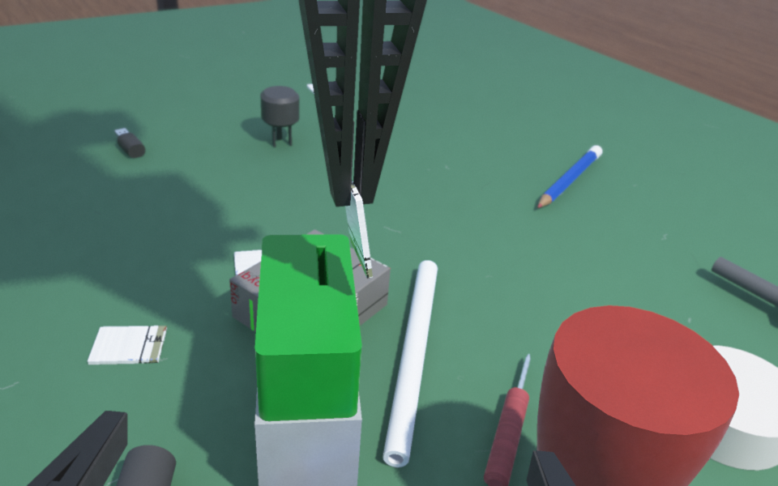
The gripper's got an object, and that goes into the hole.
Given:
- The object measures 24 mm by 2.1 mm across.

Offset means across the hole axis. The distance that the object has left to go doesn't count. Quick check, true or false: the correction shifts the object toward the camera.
False

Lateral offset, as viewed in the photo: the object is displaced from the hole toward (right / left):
Right

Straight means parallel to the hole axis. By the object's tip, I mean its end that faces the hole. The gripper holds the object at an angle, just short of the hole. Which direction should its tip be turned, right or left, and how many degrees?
Left, 9 degrees

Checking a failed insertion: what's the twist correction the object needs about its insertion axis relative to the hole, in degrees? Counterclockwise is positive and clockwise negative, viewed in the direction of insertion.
-10°

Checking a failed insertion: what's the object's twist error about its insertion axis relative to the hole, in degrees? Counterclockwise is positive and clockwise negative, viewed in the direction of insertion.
10°

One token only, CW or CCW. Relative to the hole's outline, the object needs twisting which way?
CW
